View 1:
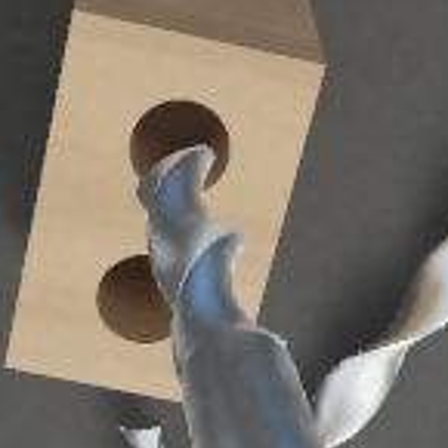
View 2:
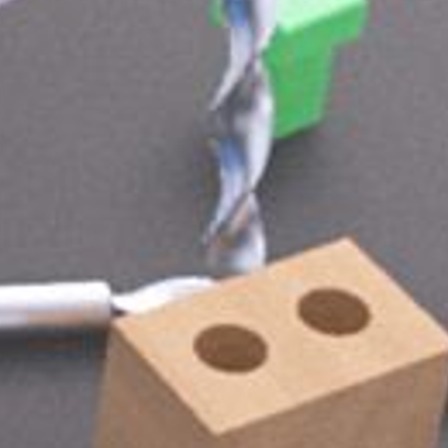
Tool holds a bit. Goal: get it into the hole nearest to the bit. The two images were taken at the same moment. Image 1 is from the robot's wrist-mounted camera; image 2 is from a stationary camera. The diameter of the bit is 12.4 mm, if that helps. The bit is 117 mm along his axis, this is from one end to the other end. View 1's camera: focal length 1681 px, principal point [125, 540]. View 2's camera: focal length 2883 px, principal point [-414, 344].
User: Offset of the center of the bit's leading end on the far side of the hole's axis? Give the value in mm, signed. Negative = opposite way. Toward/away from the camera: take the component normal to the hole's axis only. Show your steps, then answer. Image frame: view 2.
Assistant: View 2: leading end at [231, 261], hole at [230, 348]
View 1: leading end at [175, 174], hole at [179, 149]
Let g be the gap along the axis, d the offset away from view 2's camera, and s the offset to the right in view 2
s ≈ -2.8 mm
In view 2 it looks 17.3 mm out along the axis: 0.75 g + 0.66 d = 17.3
In view 1 it looks -0.6 mm across the axis (right is positive): 0.6 d - 0.8 s = -0.6
Solving: g = 27.2 mm, d = -4.7 mm
So: -4.7
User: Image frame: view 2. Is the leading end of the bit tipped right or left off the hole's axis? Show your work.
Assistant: Leading end at [231, 261]
50 mm back along its center line: [245, 49]
If it were straight, that would be at [265, 61]
The difference has a component of 21.7 px left
At about 5.37 px/mm, that's 21.7 / 5.37 = 4.0 mm
Its back end leans asin(4.0 / 50) = 5° that way, so its leading end points right
So: Right
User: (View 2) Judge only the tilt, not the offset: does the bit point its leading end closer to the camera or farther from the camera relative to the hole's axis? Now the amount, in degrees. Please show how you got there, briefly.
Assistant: If it were straight, the bit would be seen about 50° from end-on
It's seen about 54° from end-on
Its back end leans 54 - 50 = 4° farther from the camera, so its leading end points closer to the camera
So: Closer, 4 deg
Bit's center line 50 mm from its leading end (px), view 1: [219, 322]
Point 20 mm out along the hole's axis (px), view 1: [179, 194]
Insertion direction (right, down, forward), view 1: [0.03, -0.52, 0.85]
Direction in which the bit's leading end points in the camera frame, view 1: [-0.08, -0.53, 0.85]
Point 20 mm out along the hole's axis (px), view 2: [243, 276]
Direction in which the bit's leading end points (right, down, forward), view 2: [0.08, 0.79, 0.60]
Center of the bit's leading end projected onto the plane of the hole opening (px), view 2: [214, 361]
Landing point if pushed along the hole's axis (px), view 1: [175, 114]
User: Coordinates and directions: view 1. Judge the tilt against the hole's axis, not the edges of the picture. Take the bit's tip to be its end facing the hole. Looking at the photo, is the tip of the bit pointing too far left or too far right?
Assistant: It's pointing too far left.
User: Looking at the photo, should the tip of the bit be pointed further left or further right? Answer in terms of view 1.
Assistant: It should be pointed further right.
